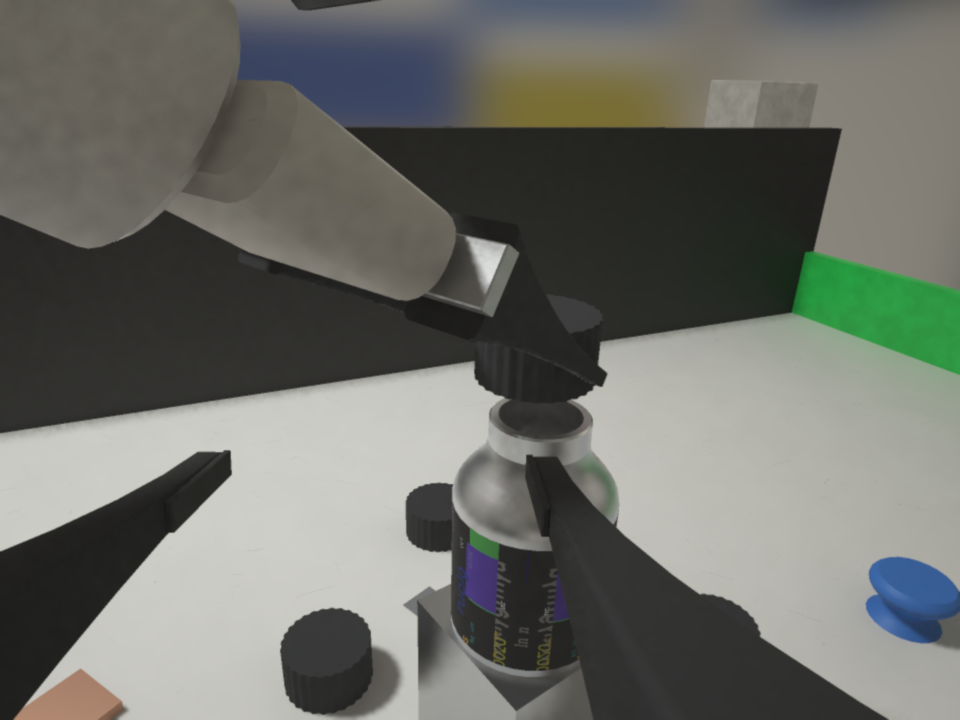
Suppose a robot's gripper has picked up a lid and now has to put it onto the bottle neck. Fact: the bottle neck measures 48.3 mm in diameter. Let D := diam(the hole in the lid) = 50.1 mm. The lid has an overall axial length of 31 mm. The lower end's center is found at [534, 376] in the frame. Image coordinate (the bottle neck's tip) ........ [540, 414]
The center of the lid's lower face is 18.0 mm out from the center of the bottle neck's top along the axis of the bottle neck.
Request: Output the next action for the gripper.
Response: Shift the lid 4 mm right and 3 mm toward the camera. Then push it straight on.
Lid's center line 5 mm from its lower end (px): [535, 366]
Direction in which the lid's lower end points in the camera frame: [-0.03, 0.92, 0.39]
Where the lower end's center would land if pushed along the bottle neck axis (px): [532, 411]
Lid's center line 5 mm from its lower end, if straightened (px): [535, 366]
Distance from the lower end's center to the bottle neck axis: 5 mm
